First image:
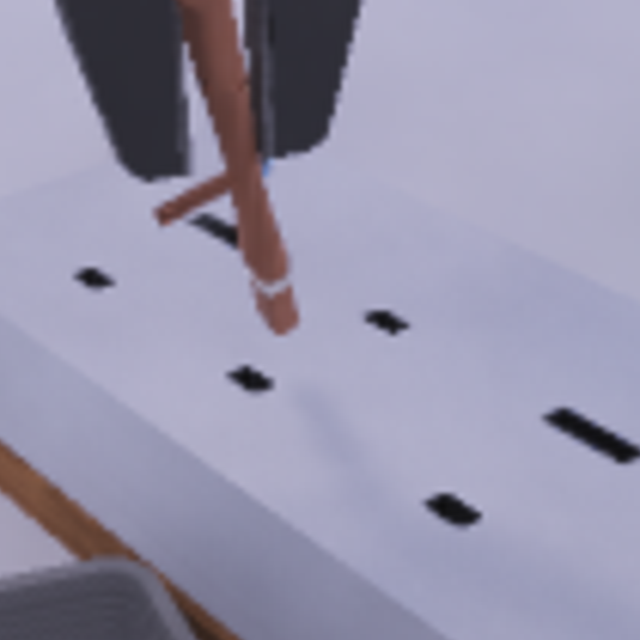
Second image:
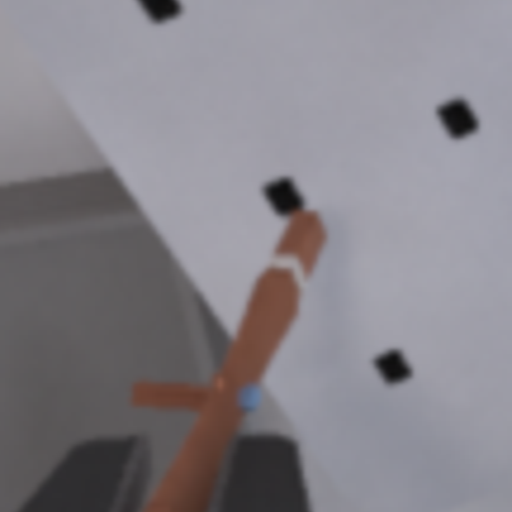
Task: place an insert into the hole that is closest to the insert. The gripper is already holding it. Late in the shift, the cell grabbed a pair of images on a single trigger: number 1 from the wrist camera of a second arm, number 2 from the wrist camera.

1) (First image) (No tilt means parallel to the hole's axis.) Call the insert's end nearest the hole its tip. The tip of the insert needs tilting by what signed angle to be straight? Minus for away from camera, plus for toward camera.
+17°
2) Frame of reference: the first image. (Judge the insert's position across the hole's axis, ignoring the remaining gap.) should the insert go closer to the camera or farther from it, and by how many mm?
closer to the camera, 2.9 mm
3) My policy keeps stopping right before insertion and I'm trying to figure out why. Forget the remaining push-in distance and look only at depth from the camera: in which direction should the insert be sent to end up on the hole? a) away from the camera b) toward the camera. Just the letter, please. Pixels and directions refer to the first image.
b
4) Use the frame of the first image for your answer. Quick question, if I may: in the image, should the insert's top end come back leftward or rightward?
It should come back 13° rightward.
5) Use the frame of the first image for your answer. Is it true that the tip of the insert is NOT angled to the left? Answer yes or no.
yes
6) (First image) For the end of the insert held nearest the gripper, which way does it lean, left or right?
left
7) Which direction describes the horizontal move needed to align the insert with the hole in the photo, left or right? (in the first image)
Left
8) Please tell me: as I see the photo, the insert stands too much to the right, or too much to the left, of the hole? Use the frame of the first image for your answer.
Too much to the right
